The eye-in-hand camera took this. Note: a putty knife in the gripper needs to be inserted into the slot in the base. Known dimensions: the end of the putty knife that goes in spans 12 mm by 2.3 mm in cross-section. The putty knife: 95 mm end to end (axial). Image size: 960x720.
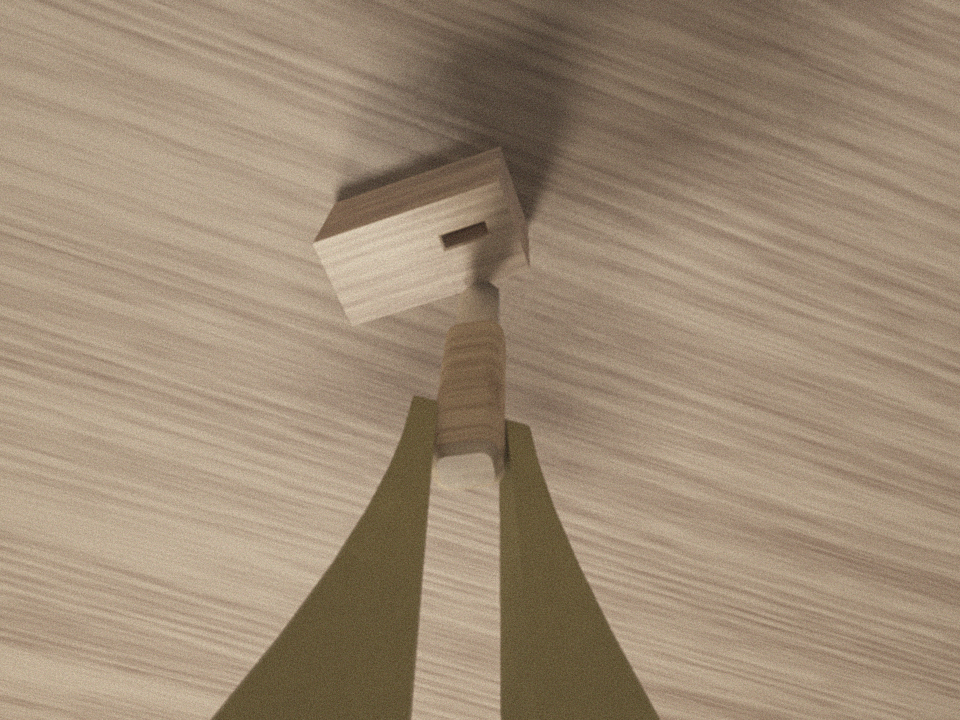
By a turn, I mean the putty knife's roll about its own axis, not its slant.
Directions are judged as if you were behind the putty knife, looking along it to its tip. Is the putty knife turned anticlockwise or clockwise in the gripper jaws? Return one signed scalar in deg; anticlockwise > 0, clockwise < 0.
26.6
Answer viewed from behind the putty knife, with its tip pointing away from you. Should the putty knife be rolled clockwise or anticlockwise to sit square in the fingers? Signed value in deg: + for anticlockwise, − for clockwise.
-26.6
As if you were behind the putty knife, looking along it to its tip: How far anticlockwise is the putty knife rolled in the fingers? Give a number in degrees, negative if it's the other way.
26.6
